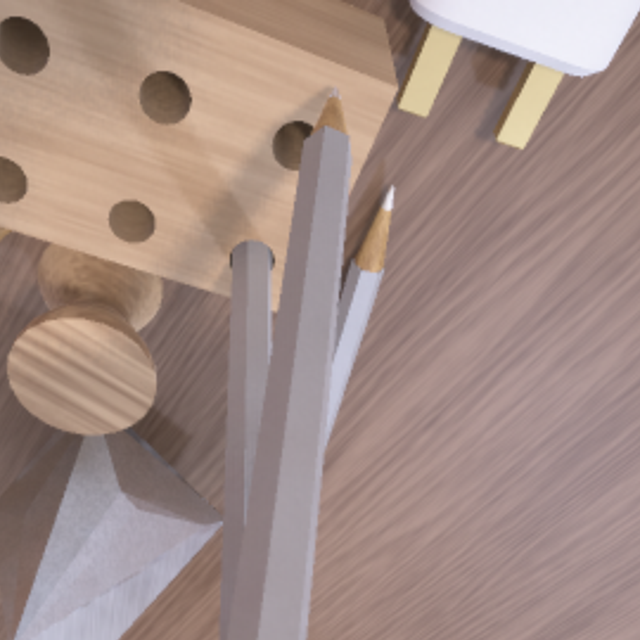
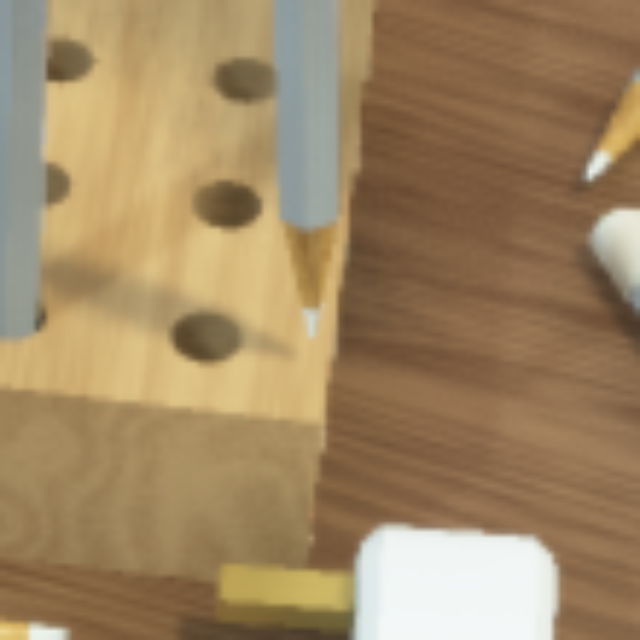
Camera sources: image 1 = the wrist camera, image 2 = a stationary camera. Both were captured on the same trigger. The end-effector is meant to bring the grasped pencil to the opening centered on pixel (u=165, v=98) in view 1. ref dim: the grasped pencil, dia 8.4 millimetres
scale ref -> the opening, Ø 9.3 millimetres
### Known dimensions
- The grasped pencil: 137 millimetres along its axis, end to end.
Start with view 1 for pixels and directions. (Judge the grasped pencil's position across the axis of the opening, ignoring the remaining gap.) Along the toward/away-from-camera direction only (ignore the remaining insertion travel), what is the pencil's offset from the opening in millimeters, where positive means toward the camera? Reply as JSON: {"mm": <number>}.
{"mm": 4}
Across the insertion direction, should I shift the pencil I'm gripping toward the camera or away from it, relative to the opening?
I should shift it away from the camera.
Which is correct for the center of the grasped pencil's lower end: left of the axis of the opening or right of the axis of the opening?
Right
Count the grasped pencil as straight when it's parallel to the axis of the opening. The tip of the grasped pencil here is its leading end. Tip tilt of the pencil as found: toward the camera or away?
As found, the tip is tilted 4° toward the camera.
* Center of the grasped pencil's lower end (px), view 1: [335, 89]
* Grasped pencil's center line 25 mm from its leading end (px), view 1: [325, 170]
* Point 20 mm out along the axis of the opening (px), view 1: [157, 153]
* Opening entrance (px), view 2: [227, 205]
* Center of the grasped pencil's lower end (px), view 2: [312, 335]
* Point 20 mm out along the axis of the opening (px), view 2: [236, 86]
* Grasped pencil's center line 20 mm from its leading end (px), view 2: [309, 206]
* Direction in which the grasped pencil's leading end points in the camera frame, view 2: [0.05, 0.71, 0.70]
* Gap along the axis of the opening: 4 mm
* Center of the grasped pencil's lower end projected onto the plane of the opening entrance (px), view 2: [309, 358]
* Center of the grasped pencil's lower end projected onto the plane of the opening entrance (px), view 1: [334, 79]
